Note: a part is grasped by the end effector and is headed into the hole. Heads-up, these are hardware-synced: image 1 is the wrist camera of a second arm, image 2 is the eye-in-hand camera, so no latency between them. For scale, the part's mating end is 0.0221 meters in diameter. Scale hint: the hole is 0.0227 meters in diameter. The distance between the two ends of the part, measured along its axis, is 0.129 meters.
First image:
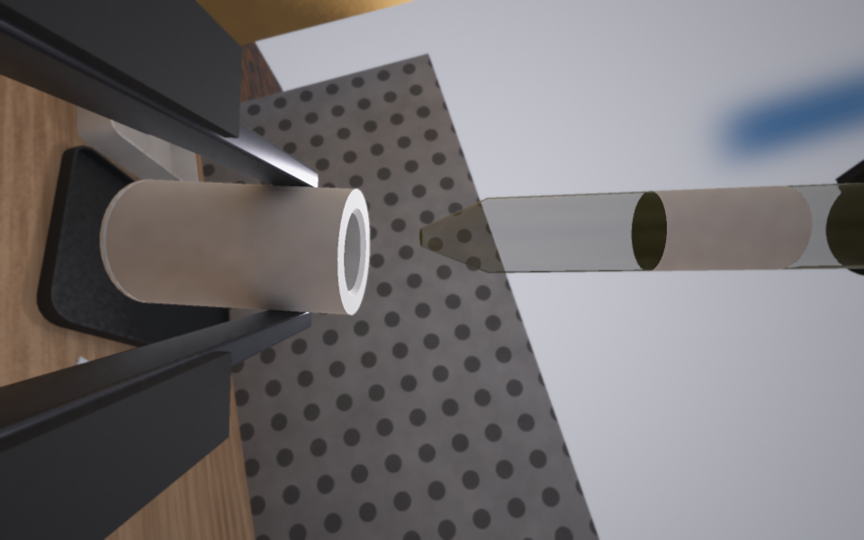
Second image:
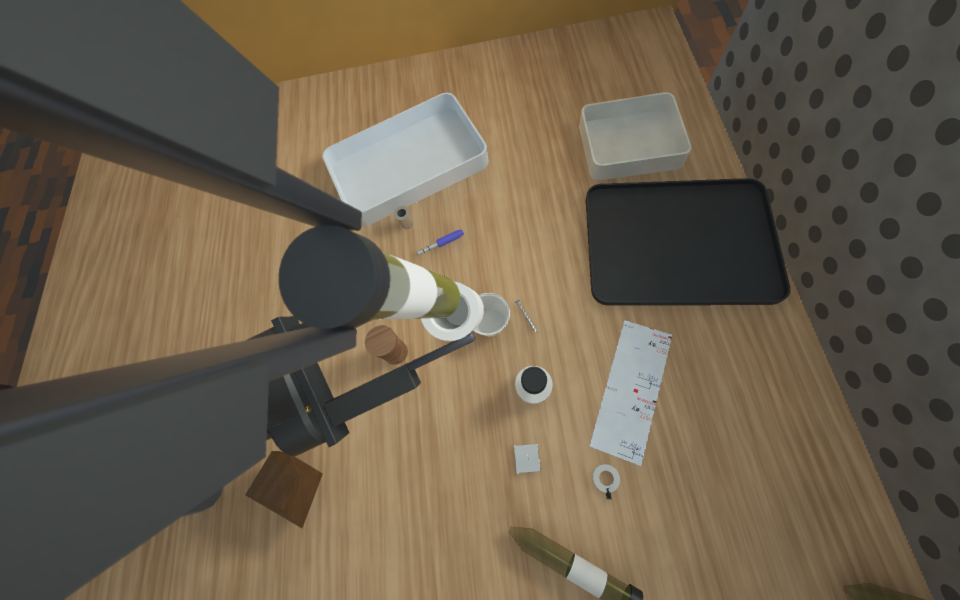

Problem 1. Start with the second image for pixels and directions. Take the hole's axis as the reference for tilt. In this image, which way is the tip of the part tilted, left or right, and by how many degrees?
Right, 6.6 degrees

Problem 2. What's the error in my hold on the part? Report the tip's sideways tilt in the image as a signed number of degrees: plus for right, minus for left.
6.6°

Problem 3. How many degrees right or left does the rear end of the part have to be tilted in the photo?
6.6° right.

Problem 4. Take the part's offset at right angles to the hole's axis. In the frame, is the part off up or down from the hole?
up

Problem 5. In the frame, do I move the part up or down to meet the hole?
down

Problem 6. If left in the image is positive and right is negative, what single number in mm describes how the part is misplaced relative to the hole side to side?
-2 mm

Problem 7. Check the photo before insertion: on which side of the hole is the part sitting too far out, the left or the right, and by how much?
The right, 2 mm

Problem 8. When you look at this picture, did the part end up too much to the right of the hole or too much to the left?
right
